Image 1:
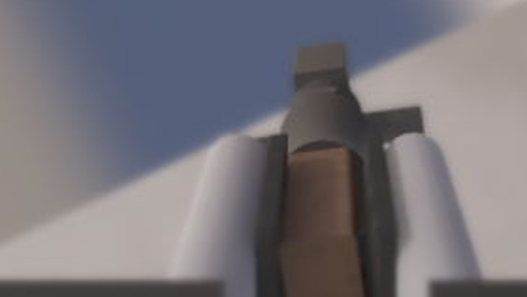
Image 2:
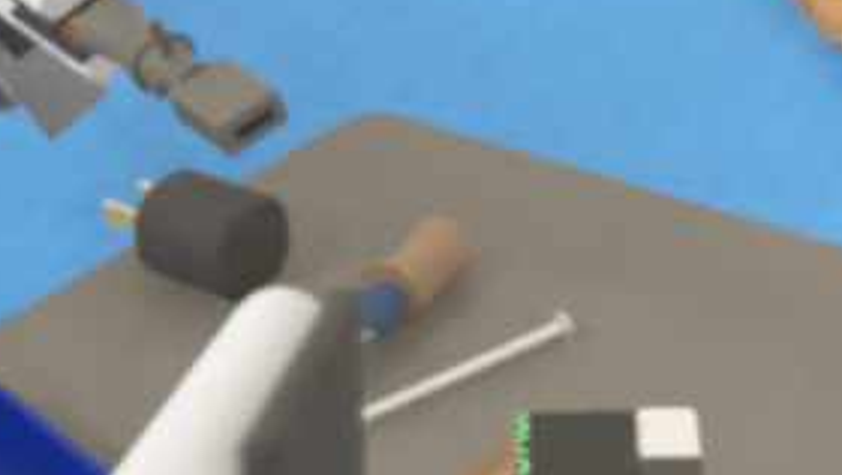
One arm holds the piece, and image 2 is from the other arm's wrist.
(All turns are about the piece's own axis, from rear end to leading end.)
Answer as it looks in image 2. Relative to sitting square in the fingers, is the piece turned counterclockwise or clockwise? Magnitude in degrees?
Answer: Clockwise, 7.8 degrees
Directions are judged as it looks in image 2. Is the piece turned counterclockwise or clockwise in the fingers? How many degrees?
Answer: Clockwise, 7.8 degrees
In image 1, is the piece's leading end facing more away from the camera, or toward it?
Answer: Away
